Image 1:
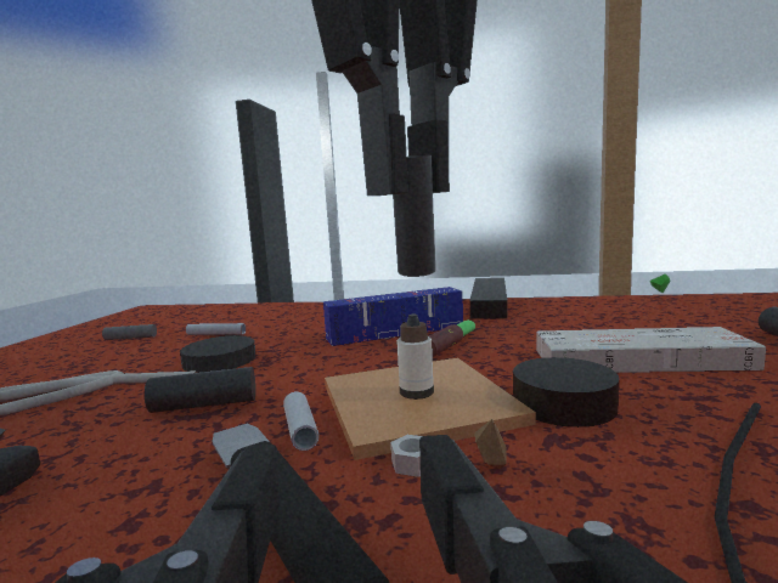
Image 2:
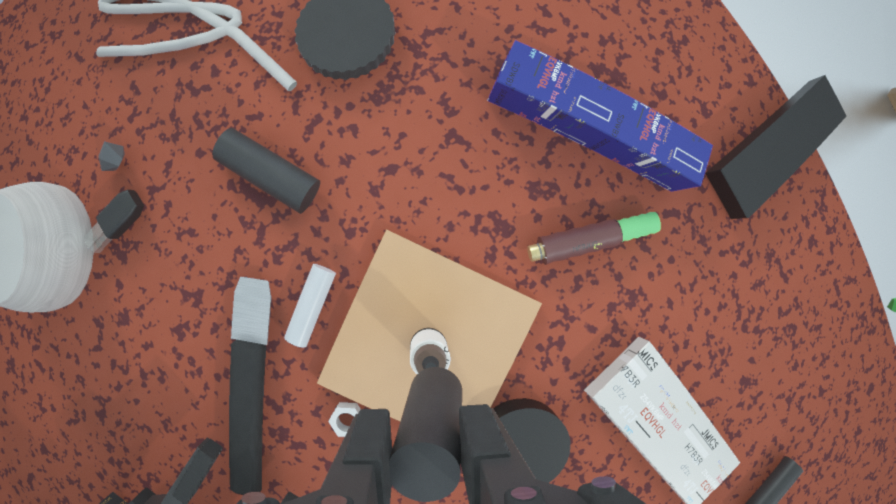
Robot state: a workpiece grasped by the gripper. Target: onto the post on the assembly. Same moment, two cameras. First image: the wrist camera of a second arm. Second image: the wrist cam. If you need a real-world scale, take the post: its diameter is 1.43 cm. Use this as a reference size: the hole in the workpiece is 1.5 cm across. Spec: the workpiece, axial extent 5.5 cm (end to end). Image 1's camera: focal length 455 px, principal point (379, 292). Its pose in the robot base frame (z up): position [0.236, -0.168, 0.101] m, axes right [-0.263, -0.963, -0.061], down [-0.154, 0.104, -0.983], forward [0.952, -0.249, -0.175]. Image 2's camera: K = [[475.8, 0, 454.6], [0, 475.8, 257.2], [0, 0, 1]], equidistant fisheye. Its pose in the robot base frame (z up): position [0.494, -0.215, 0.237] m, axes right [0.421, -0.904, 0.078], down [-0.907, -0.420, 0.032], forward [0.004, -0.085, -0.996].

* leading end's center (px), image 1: (416, 271)
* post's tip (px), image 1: (412, 315)
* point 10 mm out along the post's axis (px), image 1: (412, 295)
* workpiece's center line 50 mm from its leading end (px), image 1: (411, 167)
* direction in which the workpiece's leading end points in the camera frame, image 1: [0.08, 0.95, 0.31]
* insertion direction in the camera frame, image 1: [0.06, 0.98, 0.18]
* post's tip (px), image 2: (430, 367)
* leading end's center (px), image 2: (436, 390)
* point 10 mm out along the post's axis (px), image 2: (431, 373)
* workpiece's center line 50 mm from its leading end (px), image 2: (425, 463)
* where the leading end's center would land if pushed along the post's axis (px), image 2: (434, 374)
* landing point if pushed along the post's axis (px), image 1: (418, 315)
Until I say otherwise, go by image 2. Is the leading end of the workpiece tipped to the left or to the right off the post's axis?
right
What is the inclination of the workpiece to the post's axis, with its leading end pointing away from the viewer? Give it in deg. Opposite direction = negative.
-4.9
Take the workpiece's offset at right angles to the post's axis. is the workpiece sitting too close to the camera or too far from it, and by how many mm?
too far from the camera, 3.1 mm
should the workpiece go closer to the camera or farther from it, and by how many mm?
closer to the camera, 3.1 mm
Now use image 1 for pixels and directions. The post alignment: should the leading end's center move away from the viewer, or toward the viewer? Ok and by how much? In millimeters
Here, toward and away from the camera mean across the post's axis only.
away, 1.2 mm
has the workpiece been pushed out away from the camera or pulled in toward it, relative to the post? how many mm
pulled in toward the camera, 1.2 mm
